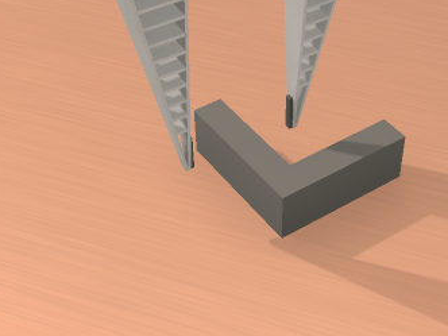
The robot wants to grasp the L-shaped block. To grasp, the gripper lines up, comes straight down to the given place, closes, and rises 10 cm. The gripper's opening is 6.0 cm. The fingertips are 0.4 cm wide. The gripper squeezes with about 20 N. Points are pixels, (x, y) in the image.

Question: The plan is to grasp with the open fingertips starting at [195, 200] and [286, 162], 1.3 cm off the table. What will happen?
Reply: It's held firmly, and lifts cleanly.
